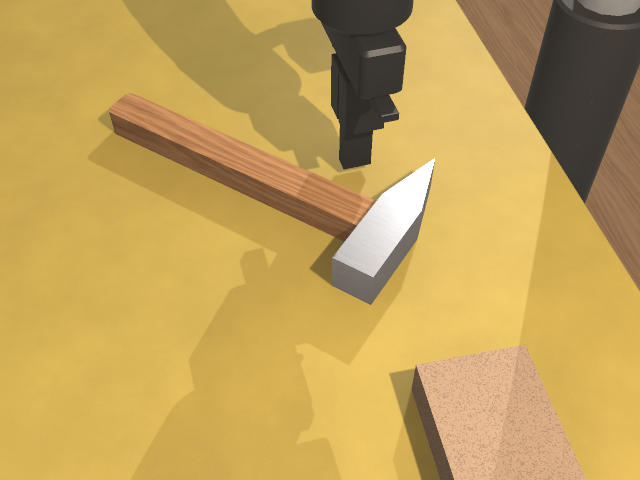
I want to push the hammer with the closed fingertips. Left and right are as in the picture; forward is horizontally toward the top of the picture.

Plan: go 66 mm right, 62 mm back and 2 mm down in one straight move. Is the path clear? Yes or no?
No
